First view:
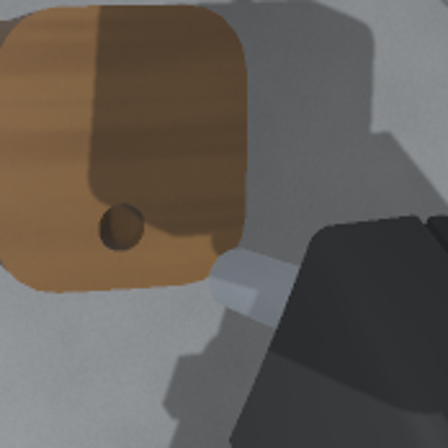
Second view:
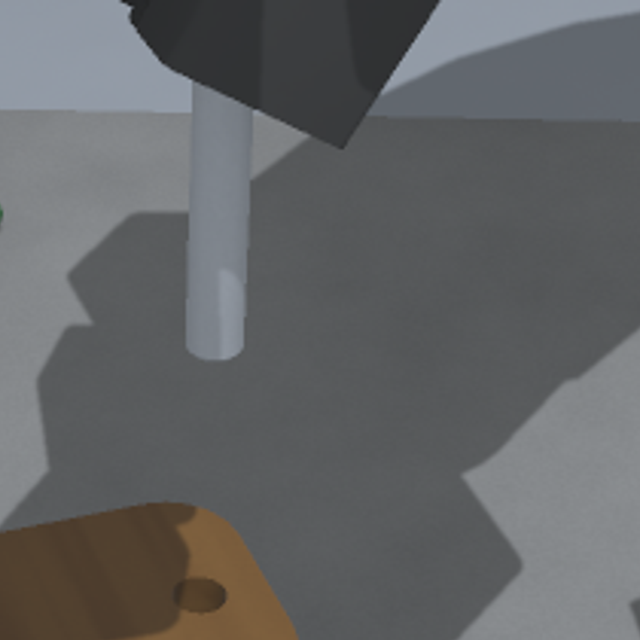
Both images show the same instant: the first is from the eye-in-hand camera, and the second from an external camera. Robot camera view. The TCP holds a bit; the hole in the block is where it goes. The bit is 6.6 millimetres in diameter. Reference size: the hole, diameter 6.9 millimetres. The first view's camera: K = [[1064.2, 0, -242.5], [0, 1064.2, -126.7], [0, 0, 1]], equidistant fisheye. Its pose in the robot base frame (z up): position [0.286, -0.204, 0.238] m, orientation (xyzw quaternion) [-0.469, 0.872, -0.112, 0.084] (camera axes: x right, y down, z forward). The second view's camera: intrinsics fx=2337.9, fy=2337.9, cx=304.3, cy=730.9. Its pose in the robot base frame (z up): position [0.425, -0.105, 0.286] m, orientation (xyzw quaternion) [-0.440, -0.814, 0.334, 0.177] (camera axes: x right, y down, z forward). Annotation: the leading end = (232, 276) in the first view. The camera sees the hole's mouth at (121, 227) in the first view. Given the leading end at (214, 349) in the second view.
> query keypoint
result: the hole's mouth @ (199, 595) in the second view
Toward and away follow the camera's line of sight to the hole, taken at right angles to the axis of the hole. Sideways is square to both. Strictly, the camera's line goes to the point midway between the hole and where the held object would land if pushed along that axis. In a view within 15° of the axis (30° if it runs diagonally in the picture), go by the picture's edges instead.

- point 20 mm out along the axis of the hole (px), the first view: (168, 247)
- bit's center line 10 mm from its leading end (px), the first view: (274, 292)
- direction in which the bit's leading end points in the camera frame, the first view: [-0.02, 0.18, 0.98]
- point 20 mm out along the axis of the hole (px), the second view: (205, 466)
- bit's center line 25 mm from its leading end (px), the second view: (221, 149)
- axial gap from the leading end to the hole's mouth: 35 mm
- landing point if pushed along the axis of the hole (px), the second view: (202, 579)
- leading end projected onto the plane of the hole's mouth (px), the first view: (139, 236)

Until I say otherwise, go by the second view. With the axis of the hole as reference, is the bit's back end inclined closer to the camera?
no

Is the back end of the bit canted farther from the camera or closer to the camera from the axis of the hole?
farther

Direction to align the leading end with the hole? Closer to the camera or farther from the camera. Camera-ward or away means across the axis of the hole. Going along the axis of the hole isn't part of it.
closer

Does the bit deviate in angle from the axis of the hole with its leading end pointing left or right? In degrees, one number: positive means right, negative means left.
+1

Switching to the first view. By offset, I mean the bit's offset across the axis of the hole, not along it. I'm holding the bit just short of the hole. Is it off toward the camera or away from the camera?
It's off away from the camera.

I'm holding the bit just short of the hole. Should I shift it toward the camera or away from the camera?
I should shift it toward the camera.
